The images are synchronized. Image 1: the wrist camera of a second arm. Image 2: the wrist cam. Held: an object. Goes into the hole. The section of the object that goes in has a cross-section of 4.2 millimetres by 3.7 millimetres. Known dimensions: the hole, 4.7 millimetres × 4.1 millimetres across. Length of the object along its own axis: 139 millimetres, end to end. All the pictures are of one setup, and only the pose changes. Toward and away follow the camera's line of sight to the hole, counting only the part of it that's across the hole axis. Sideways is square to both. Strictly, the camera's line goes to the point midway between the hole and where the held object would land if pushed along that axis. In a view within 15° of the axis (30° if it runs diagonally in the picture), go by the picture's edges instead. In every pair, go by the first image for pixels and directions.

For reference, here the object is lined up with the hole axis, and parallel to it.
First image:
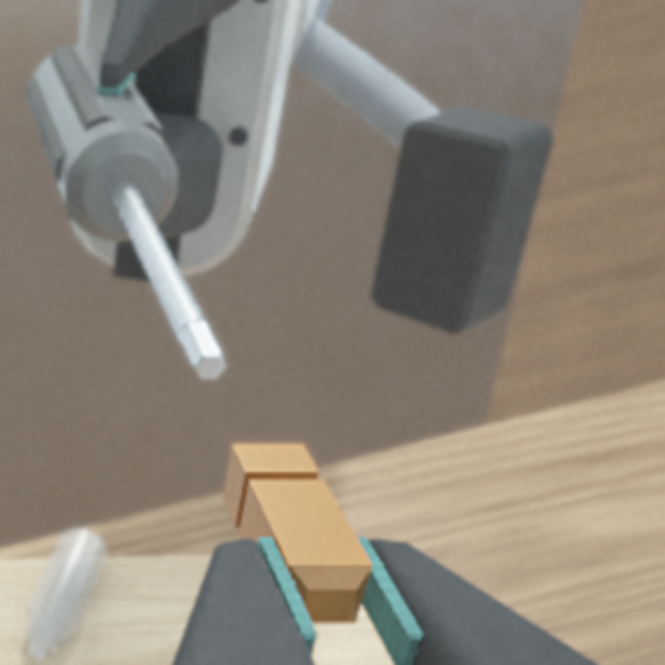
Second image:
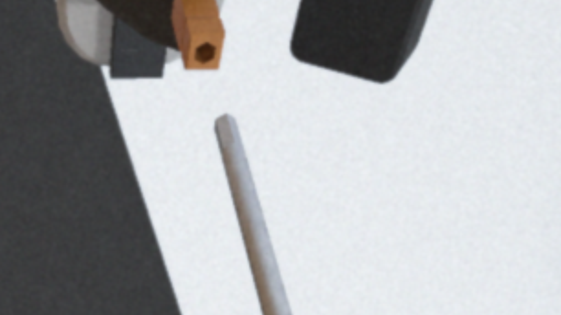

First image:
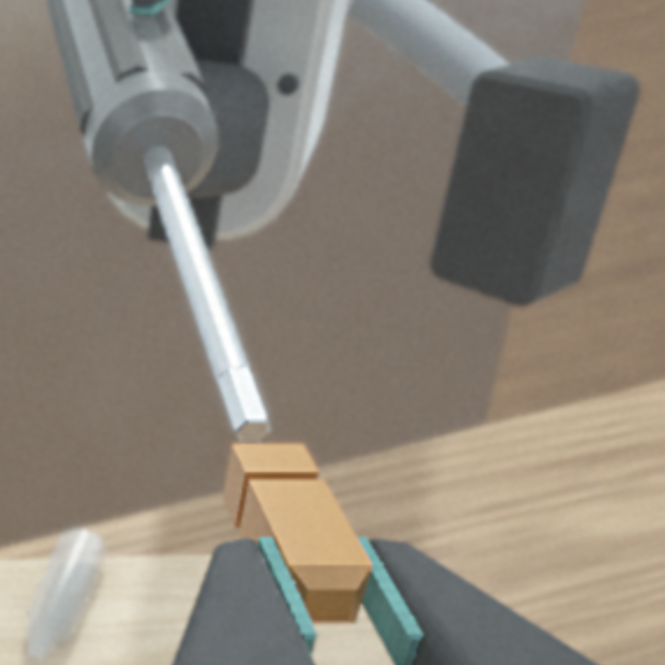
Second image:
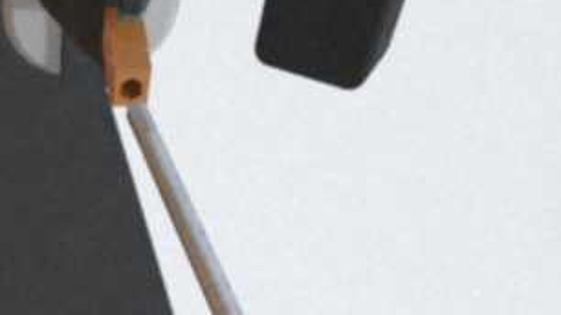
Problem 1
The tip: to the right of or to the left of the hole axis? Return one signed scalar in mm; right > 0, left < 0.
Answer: +1.1

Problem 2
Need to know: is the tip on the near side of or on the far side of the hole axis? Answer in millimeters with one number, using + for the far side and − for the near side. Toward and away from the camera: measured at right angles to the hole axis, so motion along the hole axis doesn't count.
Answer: +0.7

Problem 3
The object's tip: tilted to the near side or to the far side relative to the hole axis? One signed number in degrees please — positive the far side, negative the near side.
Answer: +9
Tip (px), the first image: (253, 432)

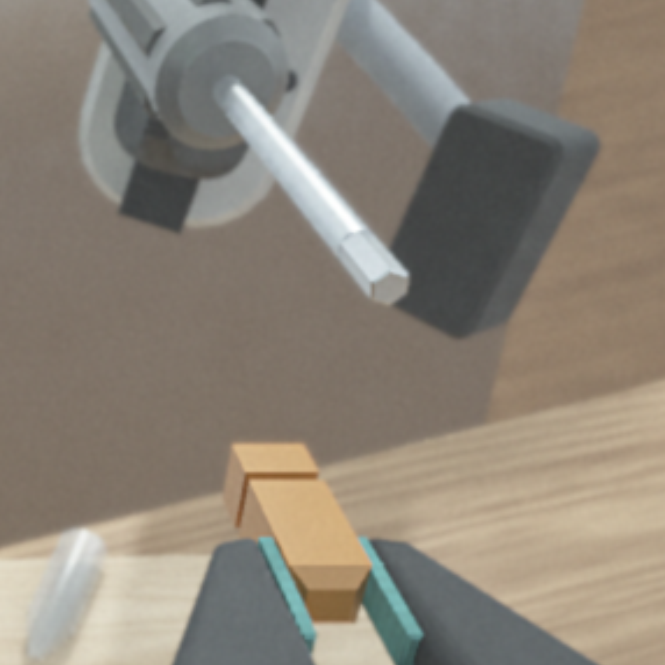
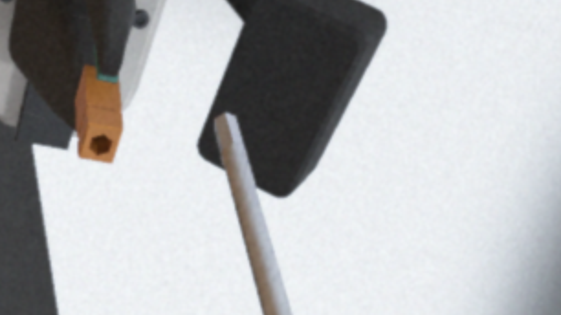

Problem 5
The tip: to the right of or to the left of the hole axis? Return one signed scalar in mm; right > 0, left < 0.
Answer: +20.9

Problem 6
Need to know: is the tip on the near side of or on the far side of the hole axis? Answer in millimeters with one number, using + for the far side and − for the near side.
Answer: -9.9

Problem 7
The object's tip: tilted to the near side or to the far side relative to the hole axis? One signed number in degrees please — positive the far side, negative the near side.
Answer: +3
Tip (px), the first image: (390, 287)

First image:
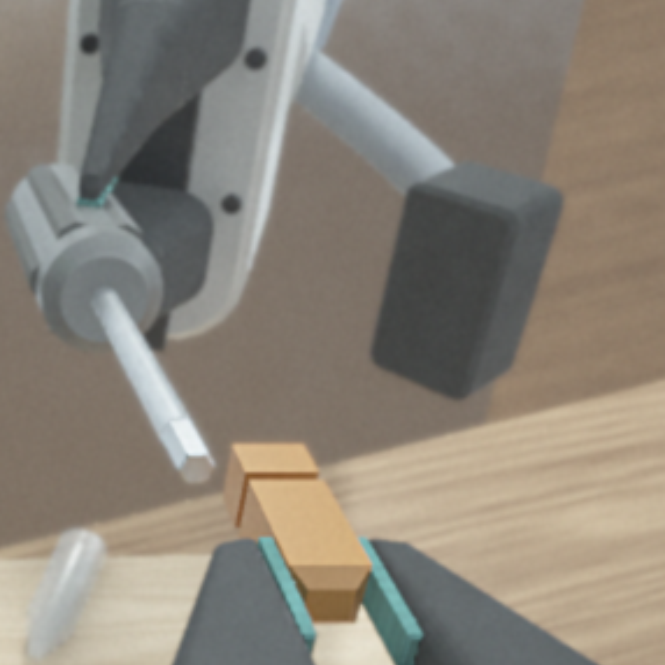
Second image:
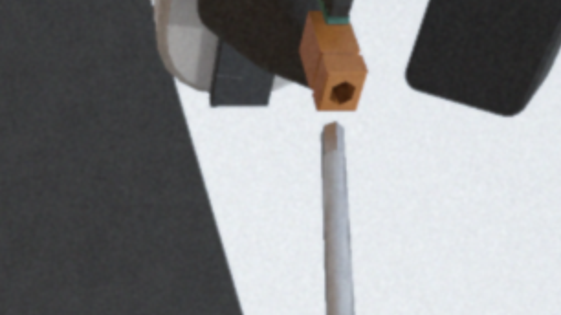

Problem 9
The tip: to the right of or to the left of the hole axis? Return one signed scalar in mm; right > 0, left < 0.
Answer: -6.2

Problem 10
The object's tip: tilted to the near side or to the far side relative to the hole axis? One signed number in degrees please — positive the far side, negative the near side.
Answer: -7
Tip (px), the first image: (197, 468)

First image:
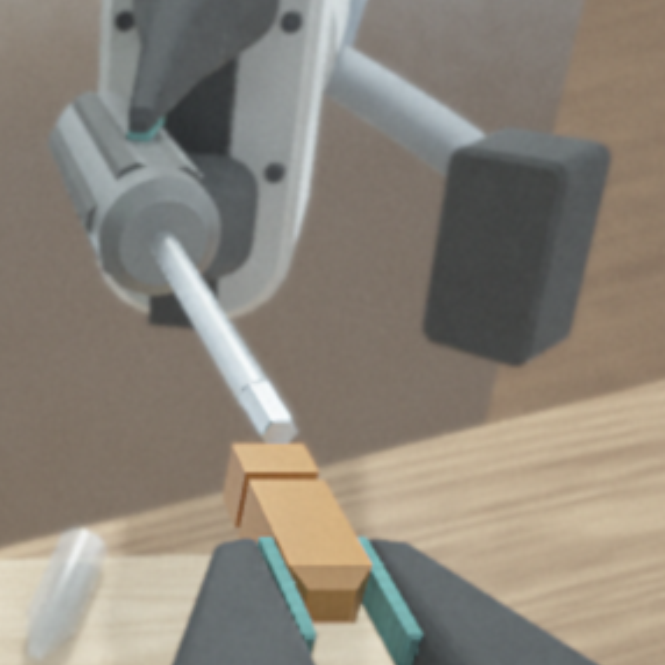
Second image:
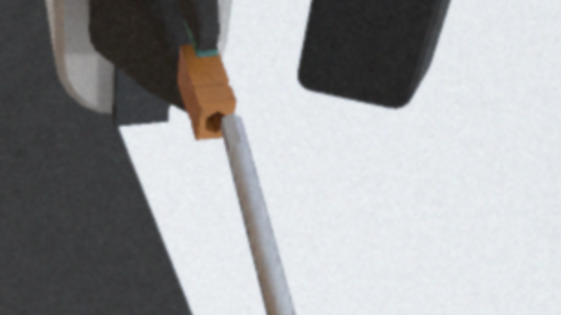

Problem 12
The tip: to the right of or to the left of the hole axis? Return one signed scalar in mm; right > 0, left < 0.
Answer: +3.6

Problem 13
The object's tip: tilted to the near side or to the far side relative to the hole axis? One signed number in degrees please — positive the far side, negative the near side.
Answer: -2
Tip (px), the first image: (279, 434)
